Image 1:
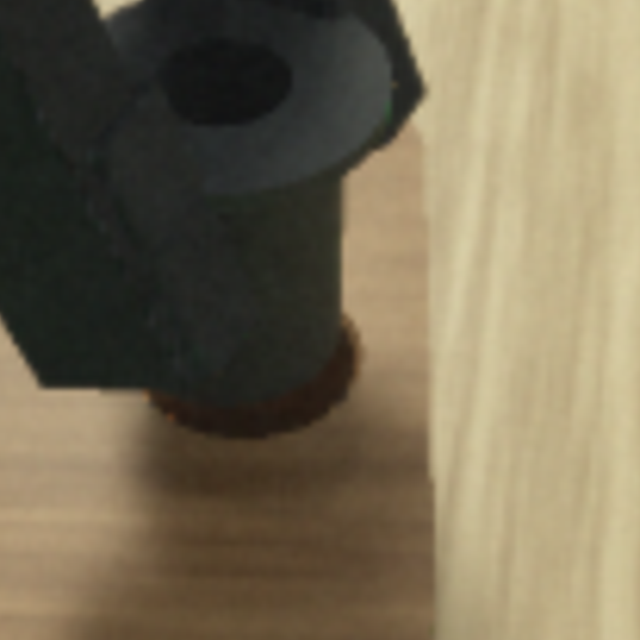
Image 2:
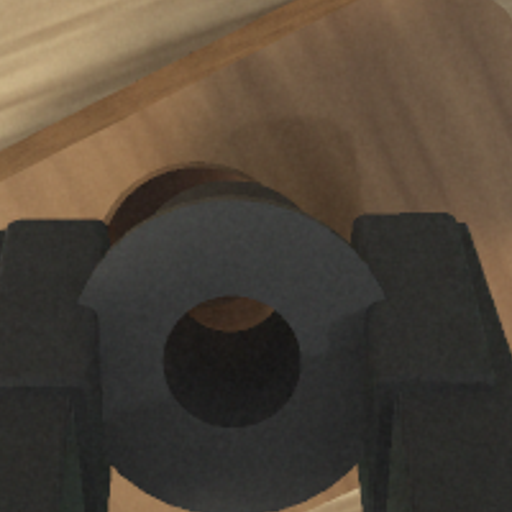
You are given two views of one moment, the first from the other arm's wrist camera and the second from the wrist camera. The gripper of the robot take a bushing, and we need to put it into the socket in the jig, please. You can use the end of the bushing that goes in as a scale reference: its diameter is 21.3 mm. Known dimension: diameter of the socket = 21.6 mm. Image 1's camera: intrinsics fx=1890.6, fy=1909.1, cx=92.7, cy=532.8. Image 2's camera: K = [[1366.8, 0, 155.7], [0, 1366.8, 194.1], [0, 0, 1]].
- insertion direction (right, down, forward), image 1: [0.07, 0.64, 0.76]
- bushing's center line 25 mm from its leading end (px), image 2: (231, 350)
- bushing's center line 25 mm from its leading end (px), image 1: (222, 113)
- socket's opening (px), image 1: (246, 353)
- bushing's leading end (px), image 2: (229, 277)

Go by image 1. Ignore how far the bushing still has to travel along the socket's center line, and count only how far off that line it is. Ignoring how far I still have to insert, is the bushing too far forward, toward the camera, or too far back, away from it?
It's too far forward.
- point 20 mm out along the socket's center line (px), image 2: (192, 314)
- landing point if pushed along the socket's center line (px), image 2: (229, 261)
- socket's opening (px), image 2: (196, 263)
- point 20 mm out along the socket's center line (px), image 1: (243, 197)
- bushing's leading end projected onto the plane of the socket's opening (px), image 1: (230, 377)
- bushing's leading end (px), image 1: (228, 325)
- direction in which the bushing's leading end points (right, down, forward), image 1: [0.08, 0.64, 0.77]

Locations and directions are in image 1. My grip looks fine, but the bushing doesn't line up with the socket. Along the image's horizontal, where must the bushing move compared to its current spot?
To the right of it.

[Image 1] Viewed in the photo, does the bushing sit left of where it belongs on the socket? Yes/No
Yes
